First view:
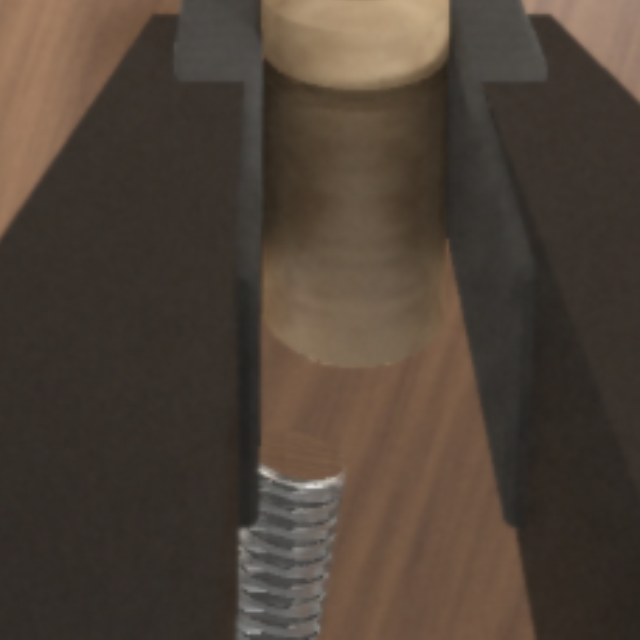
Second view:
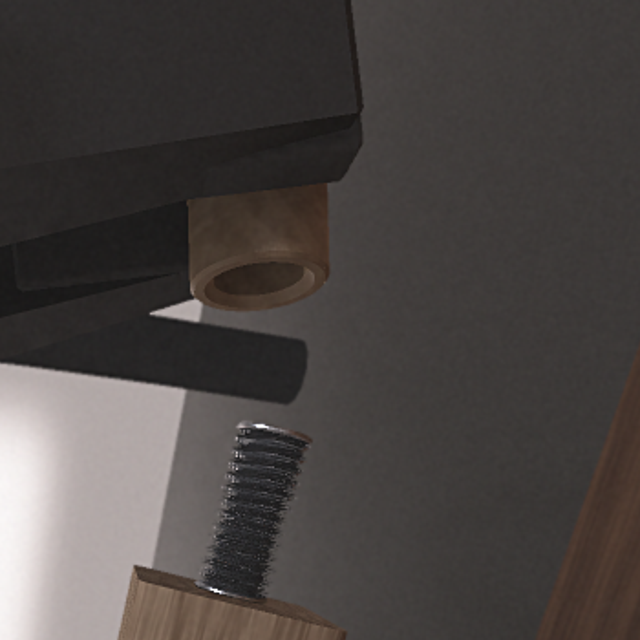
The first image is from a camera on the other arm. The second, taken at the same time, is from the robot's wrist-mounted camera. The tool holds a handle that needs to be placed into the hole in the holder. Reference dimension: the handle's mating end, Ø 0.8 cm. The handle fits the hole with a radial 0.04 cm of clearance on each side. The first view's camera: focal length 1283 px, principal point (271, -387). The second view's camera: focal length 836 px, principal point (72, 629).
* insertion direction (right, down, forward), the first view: [0.00, -1.00, -0.10]
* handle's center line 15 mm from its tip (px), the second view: (236, 573)
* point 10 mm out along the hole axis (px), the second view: (261, 388)
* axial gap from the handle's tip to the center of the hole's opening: 13.1 mm
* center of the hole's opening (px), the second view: (258, 286)
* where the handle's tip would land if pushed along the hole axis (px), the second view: (272, 302)
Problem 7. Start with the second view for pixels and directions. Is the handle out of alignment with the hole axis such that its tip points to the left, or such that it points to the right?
right
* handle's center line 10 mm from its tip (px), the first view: (274, 600)
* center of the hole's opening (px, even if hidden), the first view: (352, 309)
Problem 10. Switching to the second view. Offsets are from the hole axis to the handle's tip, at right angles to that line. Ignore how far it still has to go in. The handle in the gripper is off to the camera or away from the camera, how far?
Away from the camera, 4.4 mm.
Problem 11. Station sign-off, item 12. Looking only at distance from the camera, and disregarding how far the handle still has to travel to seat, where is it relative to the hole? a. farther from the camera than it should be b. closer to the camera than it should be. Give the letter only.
a
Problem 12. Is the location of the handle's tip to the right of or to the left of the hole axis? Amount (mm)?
1.3 mm right
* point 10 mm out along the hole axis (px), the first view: (352, 437)
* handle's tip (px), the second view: (275, 430)
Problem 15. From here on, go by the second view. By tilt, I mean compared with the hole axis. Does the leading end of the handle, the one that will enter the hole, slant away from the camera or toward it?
toward
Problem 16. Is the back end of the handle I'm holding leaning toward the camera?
No.
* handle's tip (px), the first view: (296, 454)
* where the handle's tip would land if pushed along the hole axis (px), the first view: (296, 290)
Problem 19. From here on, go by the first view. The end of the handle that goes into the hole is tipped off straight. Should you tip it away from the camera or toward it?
toward
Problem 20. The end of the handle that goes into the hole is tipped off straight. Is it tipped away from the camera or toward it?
away
